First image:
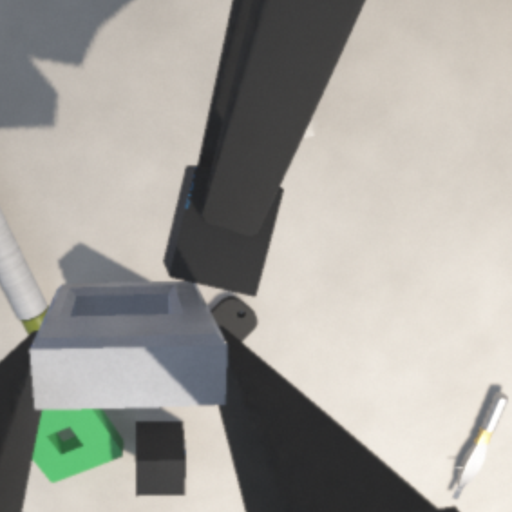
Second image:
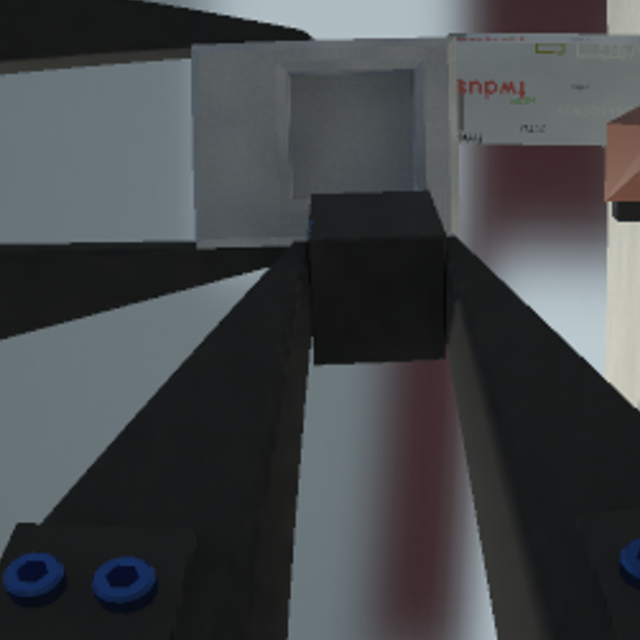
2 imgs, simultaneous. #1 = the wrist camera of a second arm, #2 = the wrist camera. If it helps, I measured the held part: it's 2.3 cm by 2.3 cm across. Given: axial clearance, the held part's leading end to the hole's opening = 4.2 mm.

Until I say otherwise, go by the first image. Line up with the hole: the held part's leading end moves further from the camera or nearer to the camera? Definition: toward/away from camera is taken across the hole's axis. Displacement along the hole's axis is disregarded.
nearer
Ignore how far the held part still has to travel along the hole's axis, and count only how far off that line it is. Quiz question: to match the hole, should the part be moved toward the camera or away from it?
Toward it
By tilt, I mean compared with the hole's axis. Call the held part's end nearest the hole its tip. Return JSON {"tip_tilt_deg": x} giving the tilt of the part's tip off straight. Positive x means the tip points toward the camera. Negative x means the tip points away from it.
{"tip_tilt_deg": 2.9}
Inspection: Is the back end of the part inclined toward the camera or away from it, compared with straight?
The back end is inclined 2.9° away from the camera.
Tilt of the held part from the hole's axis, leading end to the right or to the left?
left
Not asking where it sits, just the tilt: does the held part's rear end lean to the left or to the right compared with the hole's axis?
right
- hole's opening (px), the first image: x=121, y=299
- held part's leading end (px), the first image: x=206, y=279
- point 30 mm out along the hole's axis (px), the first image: x=119, y=185
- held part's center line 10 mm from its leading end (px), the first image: x=215, y=243
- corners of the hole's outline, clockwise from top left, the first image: x=76, y=289, x=167, y=287, x=175, y=311, x=68, y=314
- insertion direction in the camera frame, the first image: [0.01, 0.95, 0.30]
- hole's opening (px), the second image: x=351, y=133
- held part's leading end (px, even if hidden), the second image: x=371, y=247
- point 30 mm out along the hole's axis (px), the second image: x=346, y=126
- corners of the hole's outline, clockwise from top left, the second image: x=285, y=71, x=414, y=67, x=417, y=195, x=288, y=199
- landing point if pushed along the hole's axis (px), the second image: x=371, y=245
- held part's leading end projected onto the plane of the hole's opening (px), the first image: x=206, y=294
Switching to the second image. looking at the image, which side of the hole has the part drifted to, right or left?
right
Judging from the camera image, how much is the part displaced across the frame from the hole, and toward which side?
4 mm toward the right
